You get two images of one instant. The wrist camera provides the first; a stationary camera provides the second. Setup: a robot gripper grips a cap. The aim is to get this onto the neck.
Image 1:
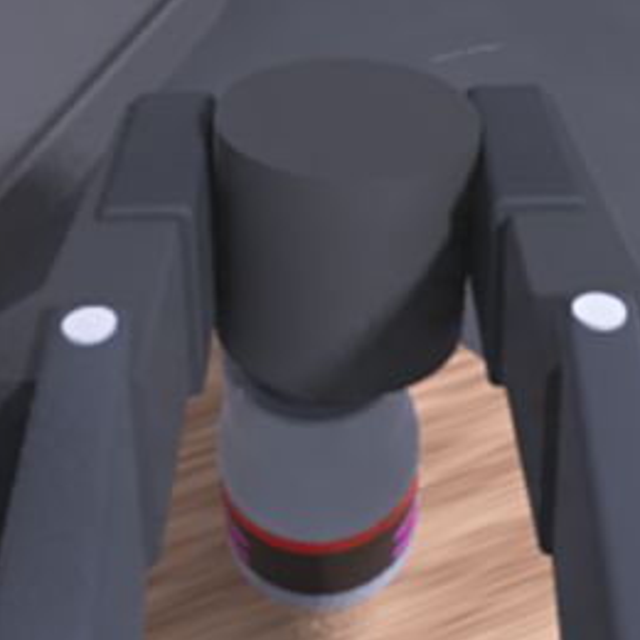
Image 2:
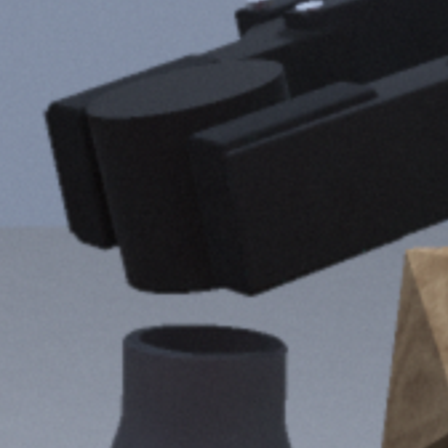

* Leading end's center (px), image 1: (338, 317)
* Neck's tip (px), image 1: (314, 342)
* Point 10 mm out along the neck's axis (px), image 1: (312, 292)
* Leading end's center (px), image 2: (224, 261)
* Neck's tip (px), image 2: (205, 340)
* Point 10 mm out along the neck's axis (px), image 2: (206, 276)
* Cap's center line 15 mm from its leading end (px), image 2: (203, 170)
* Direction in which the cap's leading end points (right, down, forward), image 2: [0.24, 0.96, 0.12]
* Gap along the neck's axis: 11.5 mm
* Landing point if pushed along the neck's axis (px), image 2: (222, 333)
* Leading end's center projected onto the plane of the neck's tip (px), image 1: (340, 375)

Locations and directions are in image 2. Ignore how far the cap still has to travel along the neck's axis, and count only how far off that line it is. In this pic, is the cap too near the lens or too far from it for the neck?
Too far

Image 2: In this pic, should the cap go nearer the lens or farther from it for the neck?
Nearer

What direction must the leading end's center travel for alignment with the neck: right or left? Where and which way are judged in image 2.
Left

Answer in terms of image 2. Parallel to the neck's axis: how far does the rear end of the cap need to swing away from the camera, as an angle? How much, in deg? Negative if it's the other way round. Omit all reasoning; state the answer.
5

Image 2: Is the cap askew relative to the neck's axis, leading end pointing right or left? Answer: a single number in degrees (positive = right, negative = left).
14

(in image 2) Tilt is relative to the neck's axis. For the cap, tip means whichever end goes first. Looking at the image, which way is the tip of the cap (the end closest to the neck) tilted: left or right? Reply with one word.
right

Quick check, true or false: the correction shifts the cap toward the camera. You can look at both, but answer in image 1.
False

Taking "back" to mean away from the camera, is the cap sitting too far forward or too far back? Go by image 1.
too far forward
